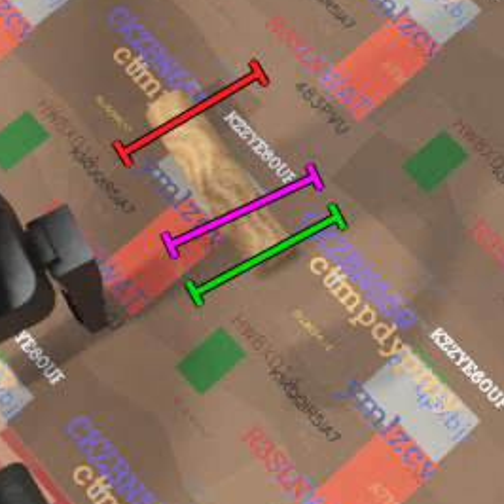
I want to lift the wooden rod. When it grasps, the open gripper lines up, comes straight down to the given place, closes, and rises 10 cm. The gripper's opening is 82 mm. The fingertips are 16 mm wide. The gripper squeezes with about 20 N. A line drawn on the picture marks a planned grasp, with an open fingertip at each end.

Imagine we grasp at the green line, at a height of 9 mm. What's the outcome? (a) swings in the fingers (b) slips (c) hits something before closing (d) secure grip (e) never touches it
d
